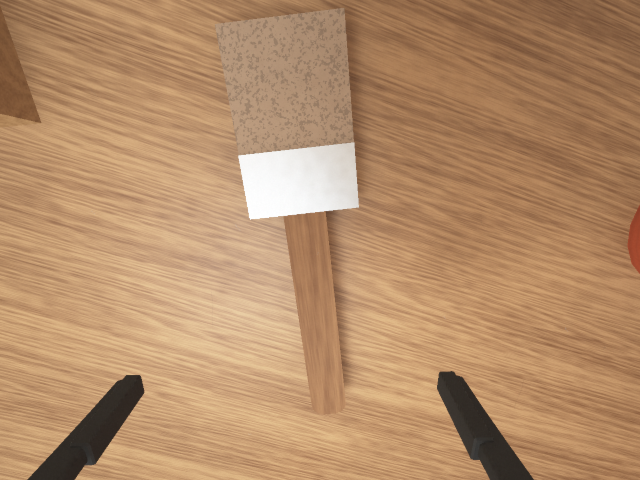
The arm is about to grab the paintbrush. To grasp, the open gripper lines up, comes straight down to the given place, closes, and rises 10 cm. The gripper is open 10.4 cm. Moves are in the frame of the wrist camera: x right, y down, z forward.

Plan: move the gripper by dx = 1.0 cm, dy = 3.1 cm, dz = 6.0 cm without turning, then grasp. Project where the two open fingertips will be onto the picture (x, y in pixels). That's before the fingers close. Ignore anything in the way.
[224, 388] and [413, 386]

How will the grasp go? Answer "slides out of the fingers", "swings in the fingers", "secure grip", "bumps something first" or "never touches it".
secure grip

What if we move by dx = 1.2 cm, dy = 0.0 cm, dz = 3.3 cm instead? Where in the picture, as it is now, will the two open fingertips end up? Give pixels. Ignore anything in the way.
[211, 350] and [436, 347]

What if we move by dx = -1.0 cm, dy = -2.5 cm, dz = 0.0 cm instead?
[115, 312] and [409, 309]

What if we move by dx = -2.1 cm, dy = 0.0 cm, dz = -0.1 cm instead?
[81, 384] and [378, 381]

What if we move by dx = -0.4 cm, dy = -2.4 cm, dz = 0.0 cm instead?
[132, 316] and [426, 313]
